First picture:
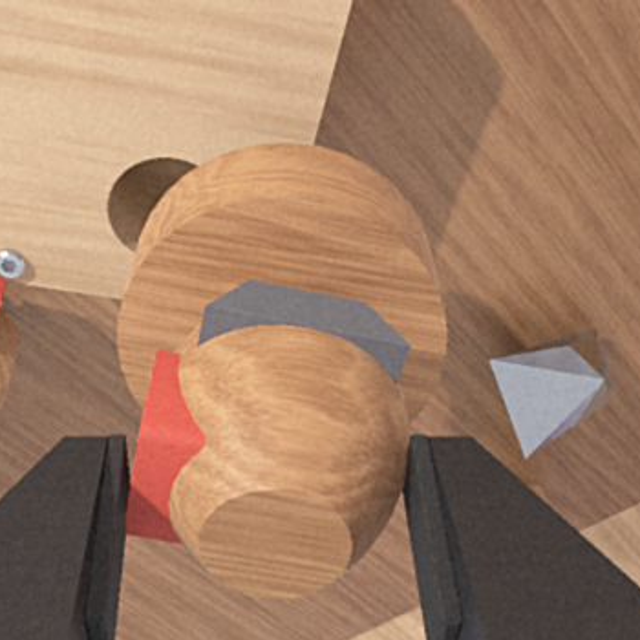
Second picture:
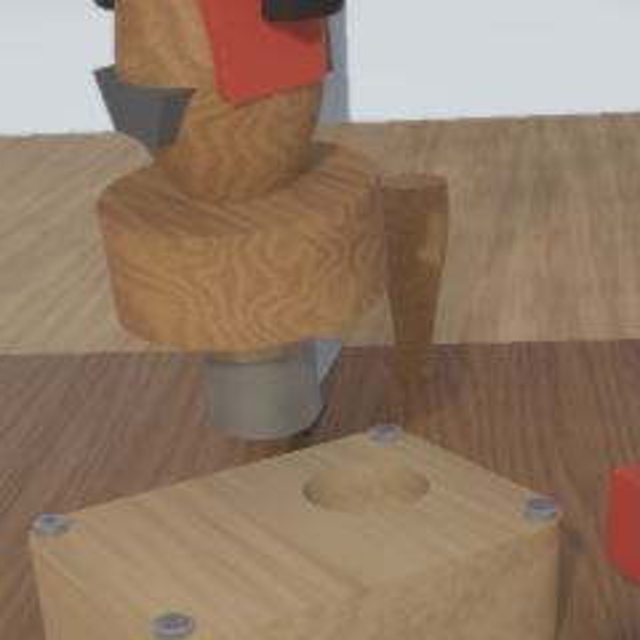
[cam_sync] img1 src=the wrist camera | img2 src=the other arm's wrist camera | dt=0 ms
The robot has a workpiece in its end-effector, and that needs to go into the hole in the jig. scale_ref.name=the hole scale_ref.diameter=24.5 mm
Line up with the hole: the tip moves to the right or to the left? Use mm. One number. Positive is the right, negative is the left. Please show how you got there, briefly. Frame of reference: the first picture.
Tip at [283, 221], hole at [167, 212]
Gap along the axis ≈ 10.2 mm
Pushed straight in, it lands at [282, 193]
Its miss has a component of 114.0 px to the right
Scale that way ≈ 4.98 px/mm
Offset = 114.0 / 4.98 = 22.9 mm
Answer: -22.9
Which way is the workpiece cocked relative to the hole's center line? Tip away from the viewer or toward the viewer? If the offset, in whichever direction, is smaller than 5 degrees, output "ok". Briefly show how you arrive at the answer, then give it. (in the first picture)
If it were straight, the workpiece would be seen about 33° from end-on
It's seen about 26° from end-on
Its back end leans 33 - 26 = 7° toward the viewer, so its tip points away from the viewer
Answer: Away
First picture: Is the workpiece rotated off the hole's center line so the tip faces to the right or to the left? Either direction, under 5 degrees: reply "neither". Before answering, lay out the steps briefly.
Tip at [283, 221]
50 mm back along its center line: [279, 370]
If it were straight, that would be at [294, 398]
The difference has a component of 16.8 px to the left
At about 6.52 px/mm, that's 16.8 / 6.52 = 2.6 mm
Its back end leans asin(2.6 / 50) = 3° that way, so its tip points to the right
Answer: neither
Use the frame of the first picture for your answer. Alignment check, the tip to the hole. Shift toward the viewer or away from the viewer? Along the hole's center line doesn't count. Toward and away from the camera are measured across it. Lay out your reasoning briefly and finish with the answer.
The first picture: tip at [283, 221], hole at [167, 212]
The second picture: tip at [268, 416], hole at [365, 487]
Let g be the gap along the axis, d the offset away from the first picture's camera, and s the offset to the right in the first picture
s ≈ 22.9 mm
In the first picture it looks -0.7 mm out along the axis: 0.53 g + 0.84 d - 0.09 s = -0.7
In the second picture it looks 14.7 mm out along the axis: 0.92 g + 0.25 d + 0.28 s = 14.7
Solving: g = 10.3 mm, d = -4.9 mm
Answer: Away
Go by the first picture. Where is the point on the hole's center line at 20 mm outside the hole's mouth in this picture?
[162, 270]
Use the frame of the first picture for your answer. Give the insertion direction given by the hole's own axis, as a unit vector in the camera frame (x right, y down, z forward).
[0.01, -0.71, 0.71]
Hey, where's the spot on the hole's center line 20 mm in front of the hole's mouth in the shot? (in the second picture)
[362, 385]
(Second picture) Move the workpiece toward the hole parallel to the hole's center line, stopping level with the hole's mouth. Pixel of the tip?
[271, 465]
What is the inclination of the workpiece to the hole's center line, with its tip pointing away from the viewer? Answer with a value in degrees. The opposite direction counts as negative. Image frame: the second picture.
+6
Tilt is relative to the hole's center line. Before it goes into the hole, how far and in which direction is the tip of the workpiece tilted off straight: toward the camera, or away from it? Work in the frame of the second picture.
6° away from the camera
